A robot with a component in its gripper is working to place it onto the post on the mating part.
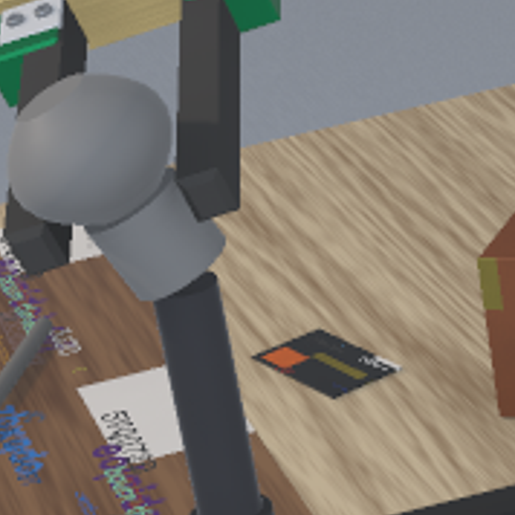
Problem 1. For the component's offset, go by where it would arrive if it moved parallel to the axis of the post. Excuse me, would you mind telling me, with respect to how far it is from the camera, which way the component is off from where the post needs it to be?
Too near the camera

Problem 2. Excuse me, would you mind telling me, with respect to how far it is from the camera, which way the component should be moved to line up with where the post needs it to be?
Farther from the camera

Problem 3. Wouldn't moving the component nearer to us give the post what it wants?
No

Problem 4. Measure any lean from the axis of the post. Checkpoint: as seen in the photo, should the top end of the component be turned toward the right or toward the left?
right

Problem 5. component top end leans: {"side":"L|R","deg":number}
{"side":"L","deg":25.0}
